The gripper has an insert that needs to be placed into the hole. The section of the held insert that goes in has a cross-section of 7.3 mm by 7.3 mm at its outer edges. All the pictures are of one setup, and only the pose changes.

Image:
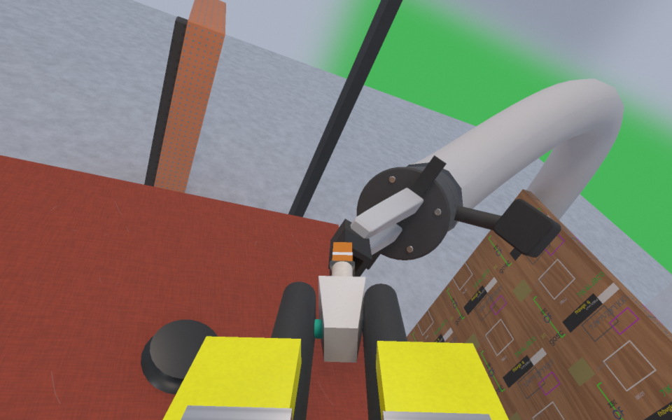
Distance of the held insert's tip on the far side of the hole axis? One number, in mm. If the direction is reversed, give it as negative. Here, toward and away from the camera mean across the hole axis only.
-6
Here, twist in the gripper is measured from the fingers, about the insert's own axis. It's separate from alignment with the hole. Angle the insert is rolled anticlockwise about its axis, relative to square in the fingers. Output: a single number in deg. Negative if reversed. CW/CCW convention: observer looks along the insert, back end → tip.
0
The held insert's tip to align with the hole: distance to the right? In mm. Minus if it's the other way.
3
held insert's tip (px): (342, 250)

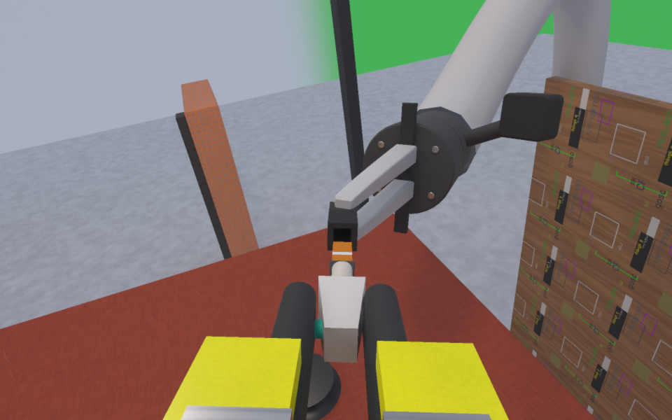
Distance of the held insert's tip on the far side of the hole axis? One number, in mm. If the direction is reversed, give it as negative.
0
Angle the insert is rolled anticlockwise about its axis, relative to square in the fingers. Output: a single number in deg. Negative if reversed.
0
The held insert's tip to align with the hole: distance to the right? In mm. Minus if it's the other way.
0
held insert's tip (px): (342, 250)

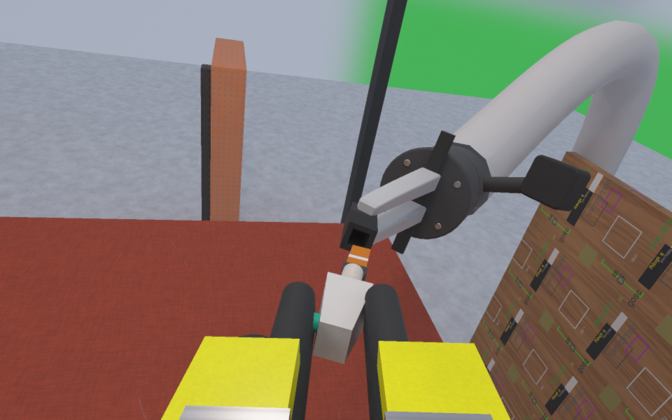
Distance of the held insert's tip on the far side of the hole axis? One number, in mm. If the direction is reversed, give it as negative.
1
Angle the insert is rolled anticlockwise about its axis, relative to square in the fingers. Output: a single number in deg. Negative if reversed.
-10
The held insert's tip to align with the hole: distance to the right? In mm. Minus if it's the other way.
-1
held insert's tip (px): (360, 255)

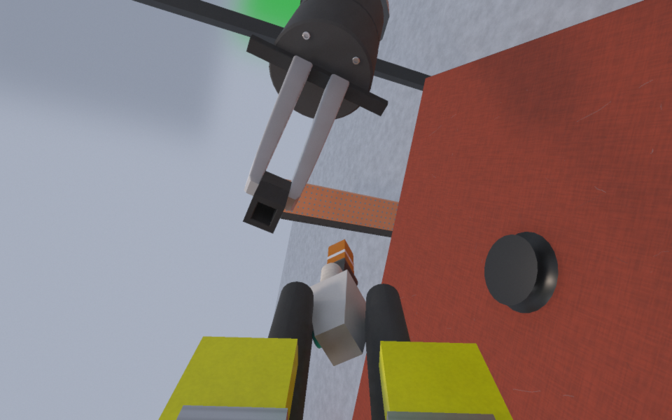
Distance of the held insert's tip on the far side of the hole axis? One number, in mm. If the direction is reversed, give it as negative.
9
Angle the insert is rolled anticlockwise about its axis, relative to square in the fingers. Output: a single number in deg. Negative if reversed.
29
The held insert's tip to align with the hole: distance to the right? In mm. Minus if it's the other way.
-32
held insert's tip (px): (340, 250)

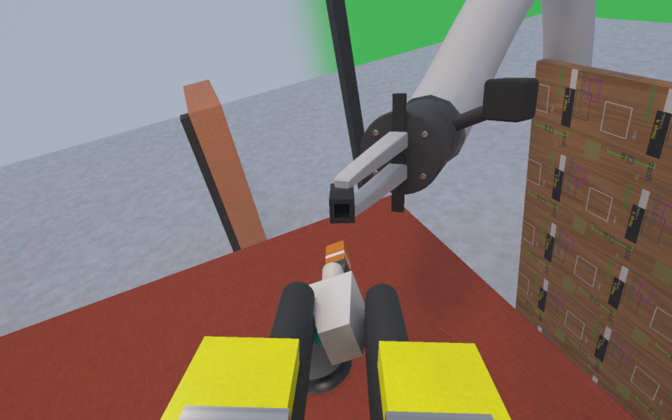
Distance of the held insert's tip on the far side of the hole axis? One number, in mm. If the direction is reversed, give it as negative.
0
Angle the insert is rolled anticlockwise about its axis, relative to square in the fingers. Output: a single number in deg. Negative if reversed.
21
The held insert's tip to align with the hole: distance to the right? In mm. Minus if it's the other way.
2
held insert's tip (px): (337, 250)

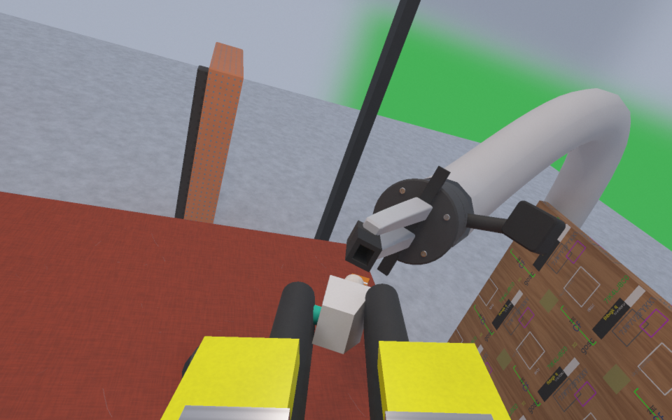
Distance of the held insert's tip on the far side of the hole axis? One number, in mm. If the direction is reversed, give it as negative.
1
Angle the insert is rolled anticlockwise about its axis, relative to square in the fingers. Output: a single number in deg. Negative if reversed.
-14
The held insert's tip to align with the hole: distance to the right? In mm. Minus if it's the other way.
2
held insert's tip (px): (358, 284)
